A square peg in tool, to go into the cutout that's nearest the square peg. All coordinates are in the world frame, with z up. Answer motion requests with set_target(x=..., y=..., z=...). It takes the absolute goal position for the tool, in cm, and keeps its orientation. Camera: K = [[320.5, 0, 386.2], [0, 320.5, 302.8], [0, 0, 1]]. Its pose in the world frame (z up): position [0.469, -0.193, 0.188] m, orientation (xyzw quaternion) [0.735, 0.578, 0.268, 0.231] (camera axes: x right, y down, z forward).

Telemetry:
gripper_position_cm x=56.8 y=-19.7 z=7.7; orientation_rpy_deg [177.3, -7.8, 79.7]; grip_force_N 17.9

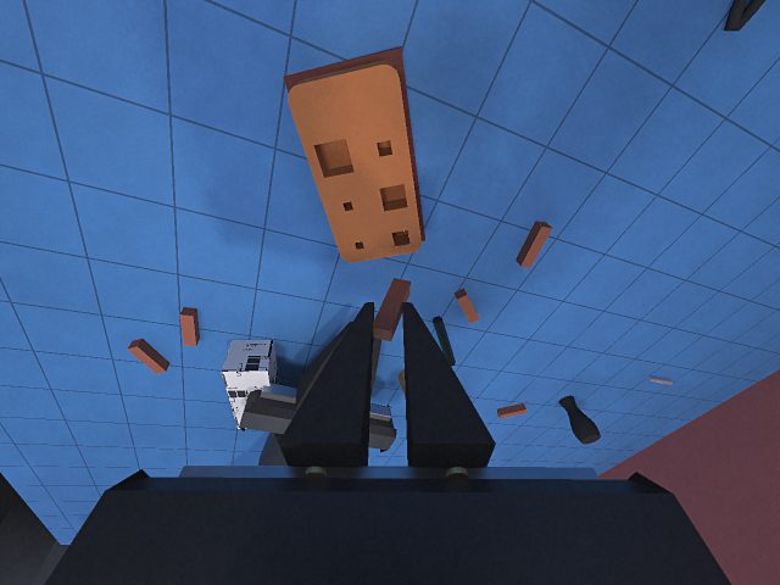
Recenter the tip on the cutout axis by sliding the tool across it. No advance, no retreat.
set_target(x=56.7, y=-19.6, z=7.7)
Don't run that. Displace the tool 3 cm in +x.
set_target(x=59.8, y=-19.7, z=7.7)
